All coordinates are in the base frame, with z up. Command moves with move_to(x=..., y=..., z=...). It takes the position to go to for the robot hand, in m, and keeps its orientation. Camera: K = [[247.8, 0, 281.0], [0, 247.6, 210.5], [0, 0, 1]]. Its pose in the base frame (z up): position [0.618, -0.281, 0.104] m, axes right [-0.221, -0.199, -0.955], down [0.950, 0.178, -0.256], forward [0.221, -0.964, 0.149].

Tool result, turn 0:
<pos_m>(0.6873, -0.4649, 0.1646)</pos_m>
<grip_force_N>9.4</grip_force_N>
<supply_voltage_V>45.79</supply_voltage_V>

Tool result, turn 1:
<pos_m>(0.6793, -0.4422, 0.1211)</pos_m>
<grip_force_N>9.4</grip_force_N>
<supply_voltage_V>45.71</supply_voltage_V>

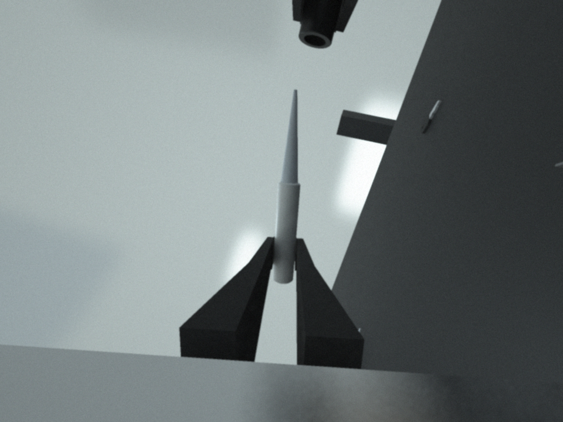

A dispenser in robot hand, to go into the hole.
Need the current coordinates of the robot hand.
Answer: (0.6793, -0.4422, 0.1211)
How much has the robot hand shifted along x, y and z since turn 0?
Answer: (-0.0080, 0.0227, -0.0435)
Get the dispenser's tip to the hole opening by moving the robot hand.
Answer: move_to(x=0.6519, y=-0.4442, z=0.1168)
